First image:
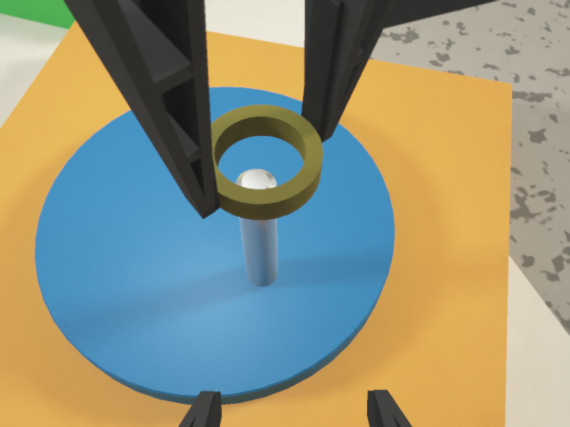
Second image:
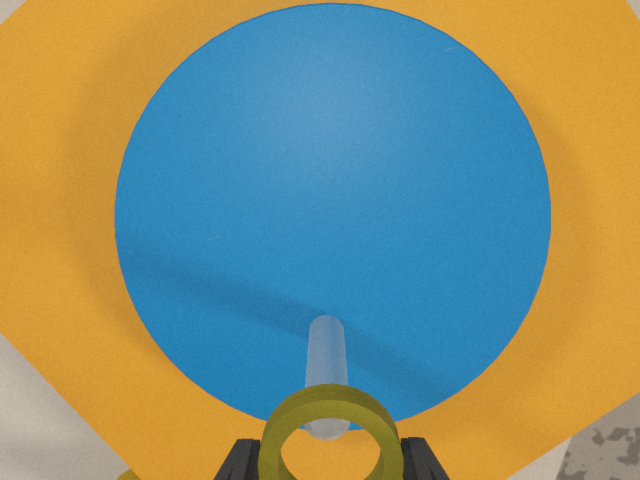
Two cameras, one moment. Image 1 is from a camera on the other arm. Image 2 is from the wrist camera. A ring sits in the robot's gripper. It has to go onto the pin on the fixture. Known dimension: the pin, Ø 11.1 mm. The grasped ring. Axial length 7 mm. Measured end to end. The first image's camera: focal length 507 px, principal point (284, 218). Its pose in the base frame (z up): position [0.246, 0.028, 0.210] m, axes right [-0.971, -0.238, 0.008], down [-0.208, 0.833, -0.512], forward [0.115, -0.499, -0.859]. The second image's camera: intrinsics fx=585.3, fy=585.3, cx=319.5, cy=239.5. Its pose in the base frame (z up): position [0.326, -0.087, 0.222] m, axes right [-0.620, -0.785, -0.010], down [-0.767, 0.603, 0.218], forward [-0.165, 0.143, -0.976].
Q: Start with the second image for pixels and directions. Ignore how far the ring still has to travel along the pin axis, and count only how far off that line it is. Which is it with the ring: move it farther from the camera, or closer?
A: Move it closer to the camera, 1.8 mm.
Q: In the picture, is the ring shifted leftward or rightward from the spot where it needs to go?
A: It's shifted rightward.
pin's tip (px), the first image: (255, 181)
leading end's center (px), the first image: (261, 169)
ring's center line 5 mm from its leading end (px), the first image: (260, 157)
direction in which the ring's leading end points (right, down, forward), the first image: [-0.01, 0.51, 0.86]
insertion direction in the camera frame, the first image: [-0.01, 0.51, 0.86]
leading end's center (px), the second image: (330, 446)
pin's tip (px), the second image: (326, 423)
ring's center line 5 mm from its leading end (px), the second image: (330, 459)
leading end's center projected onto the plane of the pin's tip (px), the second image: (330, 430)
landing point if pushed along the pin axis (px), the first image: (262, 184)
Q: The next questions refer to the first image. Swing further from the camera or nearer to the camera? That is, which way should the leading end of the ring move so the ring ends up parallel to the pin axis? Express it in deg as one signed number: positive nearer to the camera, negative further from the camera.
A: 0
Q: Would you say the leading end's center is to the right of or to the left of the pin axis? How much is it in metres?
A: 0.0017 m right
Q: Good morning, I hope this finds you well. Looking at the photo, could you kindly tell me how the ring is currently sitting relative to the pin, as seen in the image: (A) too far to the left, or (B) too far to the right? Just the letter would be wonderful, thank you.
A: B
